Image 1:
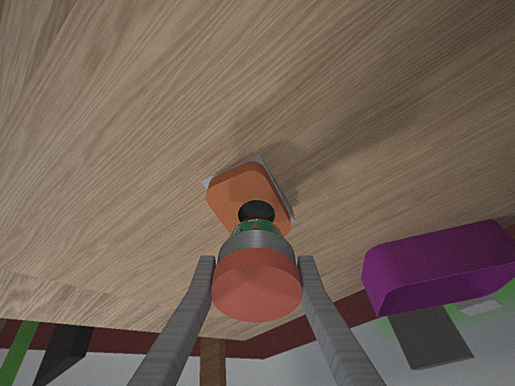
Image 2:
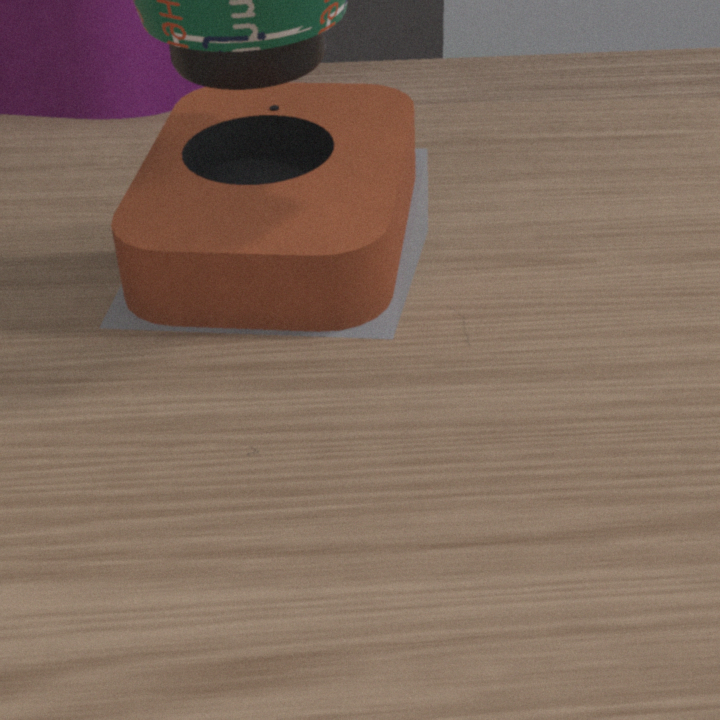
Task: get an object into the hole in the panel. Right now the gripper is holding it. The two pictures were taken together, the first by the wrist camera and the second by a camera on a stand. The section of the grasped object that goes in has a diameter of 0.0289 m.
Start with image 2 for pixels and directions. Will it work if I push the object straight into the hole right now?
Yes. It's lined up and straight, so push it straight in.
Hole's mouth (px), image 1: (256, 215)
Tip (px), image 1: (256, 230)
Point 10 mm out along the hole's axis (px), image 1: (256, 223)
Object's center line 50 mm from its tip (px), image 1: (256, 288)
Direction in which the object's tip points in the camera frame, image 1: [0.00, -0.54, 0.84]
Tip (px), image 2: (249, 59)
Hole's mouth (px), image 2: (258, 148)
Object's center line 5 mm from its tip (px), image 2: (246, 33)
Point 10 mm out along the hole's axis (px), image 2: (253, 101)
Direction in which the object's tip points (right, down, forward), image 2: [0.04, 0.81, 0.59]
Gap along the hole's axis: 18 mm
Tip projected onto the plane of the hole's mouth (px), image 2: (258, 148)
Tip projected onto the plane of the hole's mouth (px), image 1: (256, 215)
